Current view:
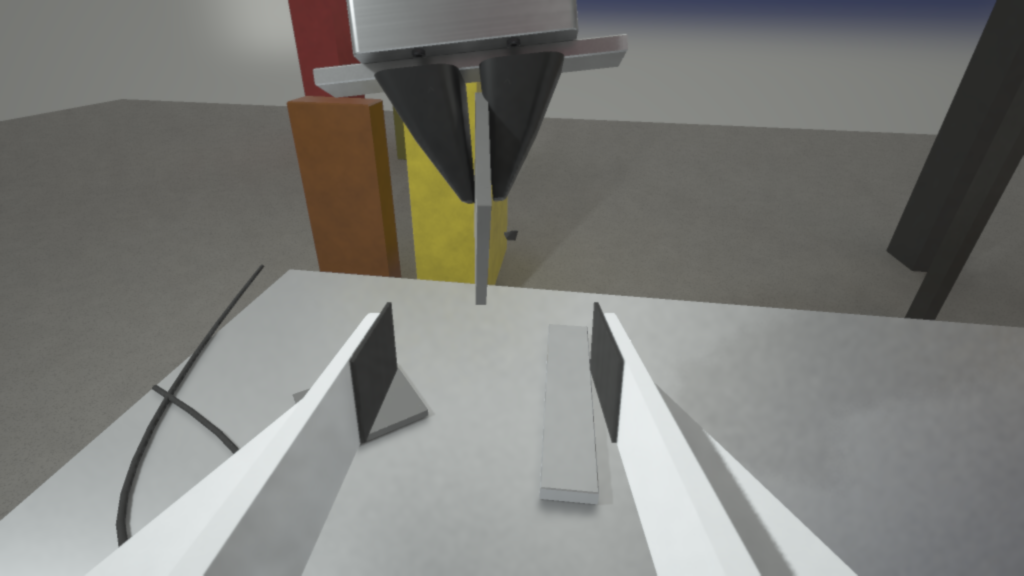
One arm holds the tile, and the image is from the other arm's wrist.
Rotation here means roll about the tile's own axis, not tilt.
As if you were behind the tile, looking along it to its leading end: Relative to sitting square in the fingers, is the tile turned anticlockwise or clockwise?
anticlockwise
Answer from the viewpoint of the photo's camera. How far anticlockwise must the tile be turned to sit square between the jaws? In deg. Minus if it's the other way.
9
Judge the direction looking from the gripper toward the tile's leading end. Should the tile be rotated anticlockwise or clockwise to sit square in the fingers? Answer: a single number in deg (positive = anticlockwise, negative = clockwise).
-9
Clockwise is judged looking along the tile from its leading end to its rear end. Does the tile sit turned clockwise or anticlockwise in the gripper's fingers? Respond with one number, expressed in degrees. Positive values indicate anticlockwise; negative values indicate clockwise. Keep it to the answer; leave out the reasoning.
-9
